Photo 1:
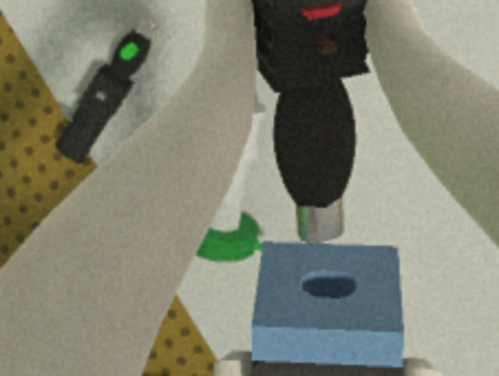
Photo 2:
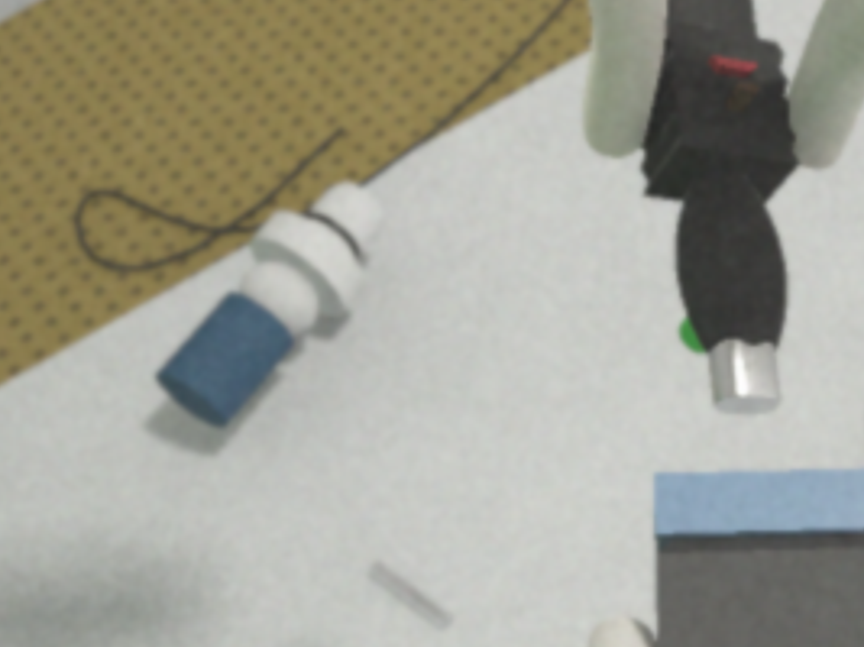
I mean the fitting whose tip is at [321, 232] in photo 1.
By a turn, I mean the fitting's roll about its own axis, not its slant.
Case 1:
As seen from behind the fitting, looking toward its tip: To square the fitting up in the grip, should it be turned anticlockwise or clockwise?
Clockwise
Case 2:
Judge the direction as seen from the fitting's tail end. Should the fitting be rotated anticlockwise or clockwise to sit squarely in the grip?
Clockwise
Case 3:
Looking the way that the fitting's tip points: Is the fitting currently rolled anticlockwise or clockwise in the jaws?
Anticlockwise
